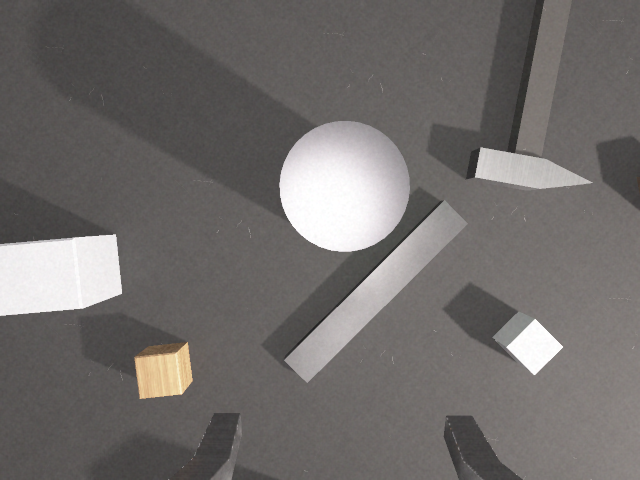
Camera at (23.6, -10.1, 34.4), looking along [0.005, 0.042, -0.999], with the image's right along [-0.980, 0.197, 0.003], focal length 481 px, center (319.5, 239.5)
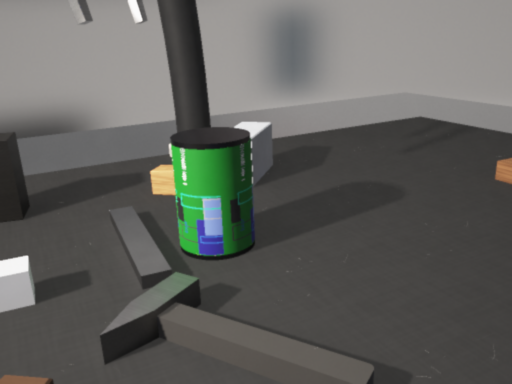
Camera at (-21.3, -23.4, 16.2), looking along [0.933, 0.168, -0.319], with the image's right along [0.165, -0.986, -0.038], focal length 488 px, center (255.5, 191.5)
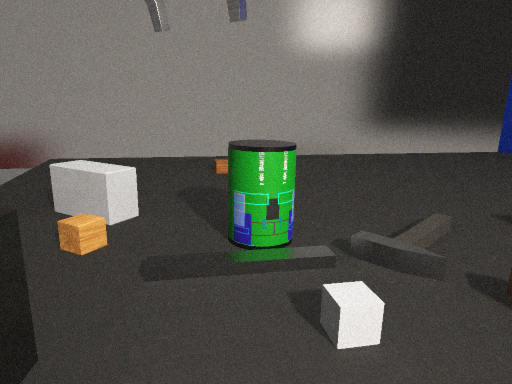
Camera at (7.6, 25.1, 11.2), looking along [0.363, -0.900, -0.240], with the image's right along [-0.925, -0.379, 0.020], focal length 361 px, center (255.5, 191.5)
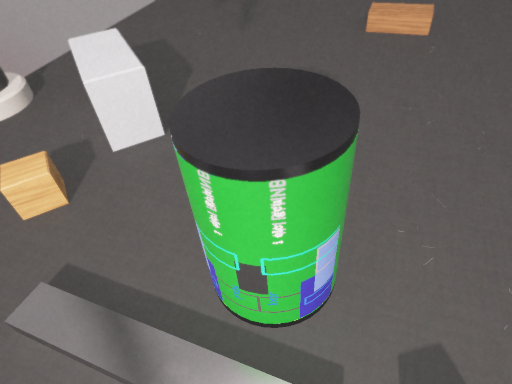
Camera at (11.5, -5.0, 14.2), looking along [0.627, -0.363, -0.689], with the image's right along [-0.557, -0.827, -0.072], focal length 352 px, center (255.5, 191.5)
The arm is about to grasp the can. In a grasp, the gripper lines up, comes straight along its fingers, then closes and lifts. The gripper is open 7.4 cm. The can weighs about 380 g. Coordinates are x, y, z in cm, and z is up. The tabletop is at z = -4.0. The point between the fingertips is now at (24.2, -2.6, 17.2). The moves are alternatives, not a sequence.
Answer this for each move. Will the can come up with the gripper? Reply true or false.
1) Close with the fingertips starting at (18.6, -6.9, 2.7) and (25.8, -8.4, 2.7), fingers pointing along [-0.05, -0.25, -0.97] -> false
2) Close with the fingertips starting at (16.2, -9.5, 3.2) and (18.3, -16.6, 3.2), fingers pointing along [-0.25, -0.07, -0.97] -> false
